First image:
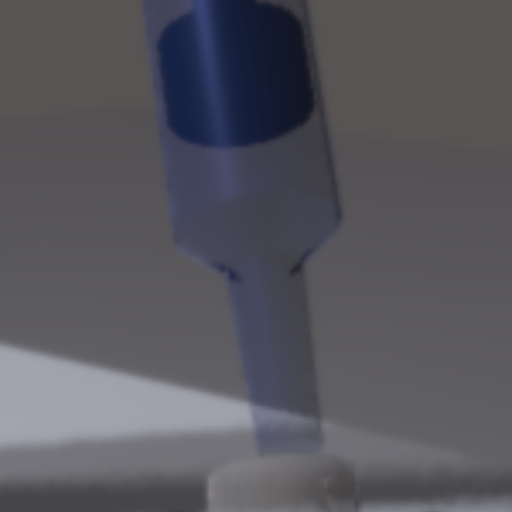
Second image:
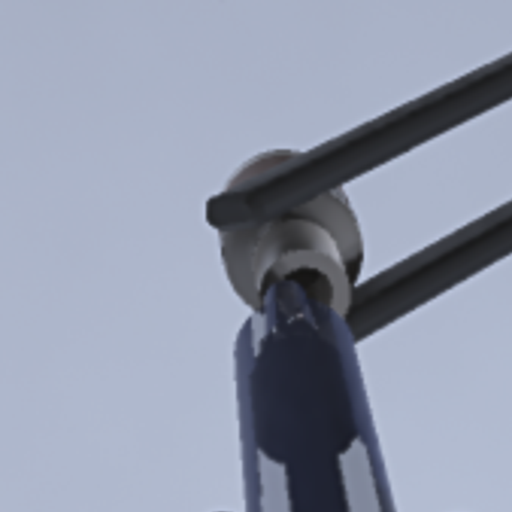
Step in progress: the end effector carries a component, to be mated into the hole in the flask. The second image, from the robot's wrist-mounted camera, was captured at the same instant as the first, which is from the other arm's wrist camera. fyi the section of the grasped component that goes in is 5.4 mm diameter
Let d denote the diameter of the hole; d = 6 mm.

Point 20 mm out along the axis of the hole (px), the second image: [320, 347]
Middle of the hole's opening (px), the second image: [305, 294]
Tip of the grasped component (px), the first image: [291, 450]
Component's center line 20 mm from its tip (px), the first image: [251, 183]
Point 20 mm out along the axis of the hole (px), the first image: [258, 196]
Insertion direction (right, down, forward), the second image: [-0.09, -0.34, 0.94]
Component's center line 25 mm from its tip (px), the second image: [299, 387]
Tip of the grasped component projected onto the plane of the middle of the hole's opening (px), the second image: [284, 294]
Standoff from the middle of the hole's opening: 0.23 cm
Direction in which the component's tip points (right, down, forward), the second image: [-0.08, -0.40, 0.91]
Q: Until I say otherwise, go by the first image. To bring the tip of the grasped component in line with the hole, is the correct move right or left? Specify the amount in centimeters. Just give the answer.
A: 0.08 cm left
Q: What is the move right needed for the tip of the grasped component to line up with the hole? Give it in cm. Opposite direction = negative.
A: -0.08
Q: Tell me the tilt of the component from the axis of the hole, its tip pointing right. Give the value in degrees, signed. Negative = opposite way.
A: 3
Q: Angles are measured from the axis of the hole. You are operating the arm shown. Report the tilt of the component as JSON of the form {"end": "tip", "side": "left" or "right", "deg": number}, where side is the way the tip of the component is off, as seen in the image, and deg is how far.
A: {"end": "tip", "side": "right", "deg": 3}
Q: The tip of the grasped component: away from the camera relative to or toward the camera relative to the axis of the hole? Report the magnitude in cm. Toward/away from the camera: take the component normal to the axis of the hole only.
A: 0.21 cm away
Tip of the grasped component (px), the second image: [285, 300]
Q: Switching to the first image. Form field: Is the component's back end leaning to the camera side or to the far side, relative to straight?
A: The back end leans 2° to the far side.
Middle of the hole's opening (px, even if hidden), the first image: [281, 475]
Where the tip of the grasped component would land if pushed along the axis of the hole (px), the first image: [294, 482]
